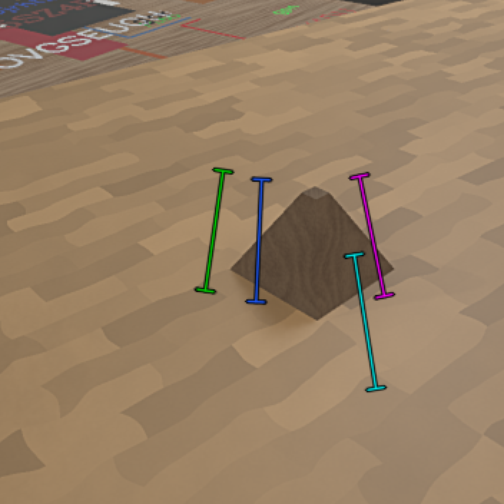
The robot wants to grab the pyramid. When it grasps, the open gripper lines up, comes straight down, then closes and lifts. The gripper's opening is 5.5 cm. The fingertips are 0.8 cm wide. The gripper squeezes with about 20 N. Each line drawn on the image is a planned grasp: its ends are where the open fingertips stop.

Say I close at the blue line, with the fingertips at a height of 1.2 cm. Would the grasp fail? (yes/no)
yes
